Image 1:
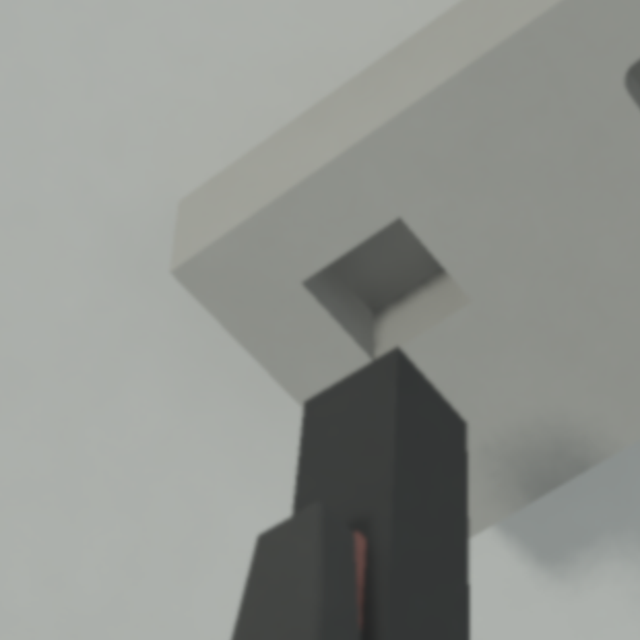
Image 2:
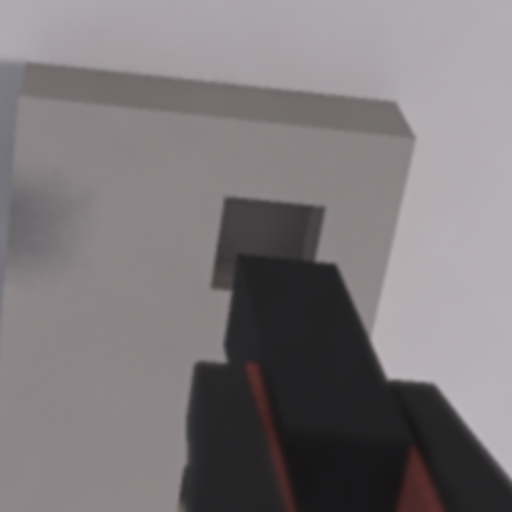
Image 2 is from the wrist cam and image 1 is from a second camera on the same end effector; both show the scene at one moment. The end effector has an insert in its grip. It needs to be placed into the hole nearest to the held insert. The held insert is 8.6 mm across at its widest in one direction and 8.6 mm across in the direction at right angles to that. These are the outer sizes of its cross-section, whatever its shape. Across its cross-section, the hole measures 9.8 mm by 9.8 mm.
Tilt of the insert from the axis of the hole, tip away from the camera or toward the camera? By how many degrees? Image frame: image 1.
Toward, 1°

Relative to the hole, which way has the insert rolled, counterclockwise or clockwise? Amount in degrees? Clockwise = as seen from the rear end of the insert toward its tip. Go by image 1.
0°

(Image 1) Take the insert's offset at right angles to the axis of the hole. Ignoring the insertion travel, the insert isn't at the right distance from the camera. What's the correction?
Bring it closer to the camera.

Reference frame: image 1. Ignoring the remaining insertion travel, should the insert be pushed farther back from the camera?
No.

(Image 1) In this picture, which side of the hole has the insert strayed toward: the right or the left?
It has strayed toward the left.

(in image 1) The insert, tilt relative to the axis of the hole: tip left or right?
Right

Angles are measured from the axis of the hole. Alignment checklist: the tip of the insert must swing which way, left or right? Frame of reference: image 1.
left

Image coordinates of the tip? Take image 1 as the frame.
[385, 412]

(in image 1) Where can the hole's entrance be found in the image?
[387, 292]

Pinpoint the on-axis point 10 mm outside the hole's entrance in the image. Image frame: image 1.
[391, 363]

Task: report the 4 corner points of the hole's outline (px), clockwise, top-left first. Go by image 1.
[300, 283], [399, 216], [472, 301], [375, 363]

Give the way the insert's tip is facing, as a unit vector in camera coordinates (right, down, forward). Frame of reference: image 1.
[0.01, -0.63, 0.77]

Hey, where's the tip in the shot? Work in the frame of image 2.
[279, 304]

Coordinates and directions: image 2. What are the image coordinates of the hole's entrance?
[267, 248]

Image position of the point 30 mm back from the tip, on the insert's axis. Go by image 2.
[330, 467]

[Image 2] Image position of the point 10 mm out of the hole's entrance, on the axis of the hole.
[276, 291]

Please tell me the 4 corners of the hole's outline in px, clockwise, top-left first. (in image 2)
[224, 195], [326, 206], [307, 299], [210, 289]

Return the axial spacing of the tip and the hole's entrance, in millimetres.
15 mm

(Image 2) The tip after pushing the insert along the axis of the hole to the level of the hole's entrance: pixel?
[264, 238]

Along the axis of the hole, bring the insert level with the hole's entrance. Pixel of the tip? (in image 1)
[380, 302]
